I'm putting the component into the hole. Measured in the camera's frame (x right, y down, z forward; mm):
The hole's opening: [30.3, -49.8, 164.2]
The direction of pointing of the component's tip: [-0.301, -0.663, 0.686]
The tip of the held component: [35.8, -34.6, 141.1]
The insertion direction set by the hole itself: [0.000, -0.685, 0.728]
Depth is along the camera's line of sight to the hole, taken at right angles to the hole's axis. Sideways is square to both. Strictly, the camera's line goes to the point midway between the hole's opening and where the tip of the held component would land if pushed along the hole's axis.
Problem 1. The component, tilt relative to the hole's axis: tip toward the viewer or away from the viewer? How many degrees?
8.0 deg toward

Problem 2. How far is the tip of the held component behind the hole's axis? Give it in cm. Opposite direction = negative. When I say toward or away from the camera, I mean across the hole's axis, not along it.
-0.2

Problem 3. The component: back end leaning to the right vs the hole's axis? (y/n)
Yes

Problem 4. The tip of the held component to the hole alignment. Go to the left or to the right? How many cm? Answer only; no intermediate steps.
0.7 cm left
